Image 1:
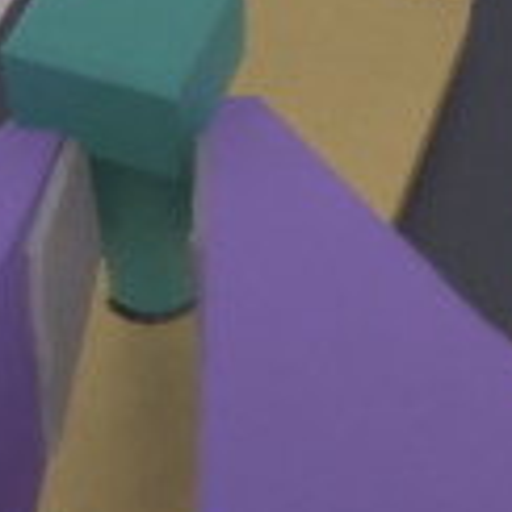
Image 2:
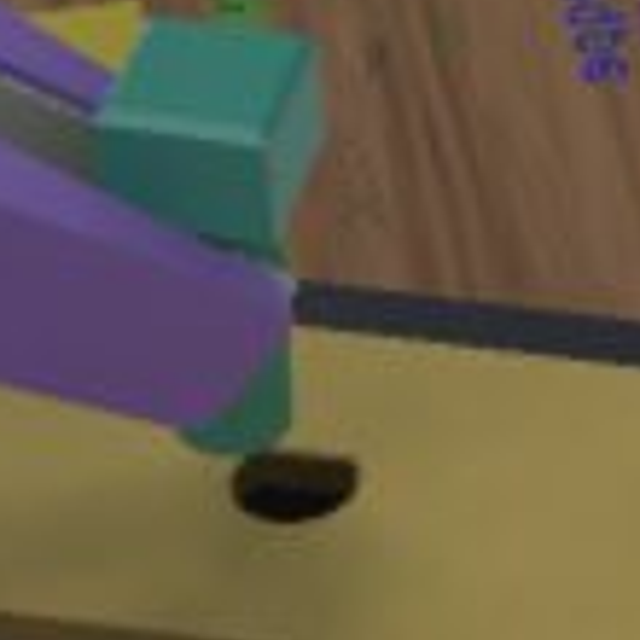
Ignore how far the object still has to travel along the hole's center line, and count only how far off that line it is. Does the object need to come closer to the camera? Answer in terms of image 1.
No.
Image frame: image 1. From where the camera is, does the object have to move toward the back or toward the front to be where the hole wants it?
back
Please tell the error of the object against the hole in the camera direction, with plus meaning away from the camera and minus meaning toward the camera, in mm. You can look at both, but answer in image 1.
-5 mm
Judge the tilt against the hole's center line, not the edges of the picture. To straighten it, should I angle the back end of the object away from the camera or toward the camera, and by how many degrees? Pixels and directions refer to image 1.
Toward the camera, 2 degrees
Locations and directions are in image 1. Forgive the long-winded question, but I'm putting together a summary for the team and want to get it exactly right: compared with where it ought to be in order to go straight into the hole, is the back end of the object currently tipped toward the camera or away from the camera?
Away
